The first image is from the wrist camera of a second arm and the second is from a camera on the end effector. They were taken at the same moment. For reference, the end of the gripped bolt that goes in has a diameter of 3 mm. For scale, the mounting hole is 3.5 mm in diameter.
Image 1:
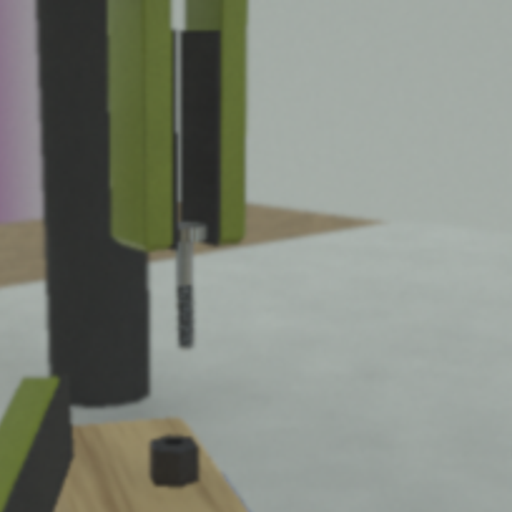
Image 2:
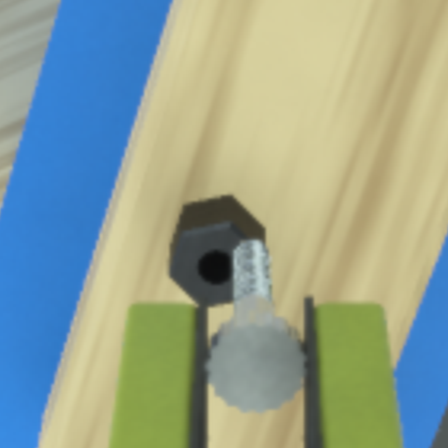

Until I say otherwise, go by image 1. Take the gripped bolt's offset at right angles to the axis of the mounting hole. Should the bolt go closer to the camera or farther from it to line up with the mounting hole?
Farther
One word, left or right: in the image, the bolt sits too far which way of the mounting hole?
right
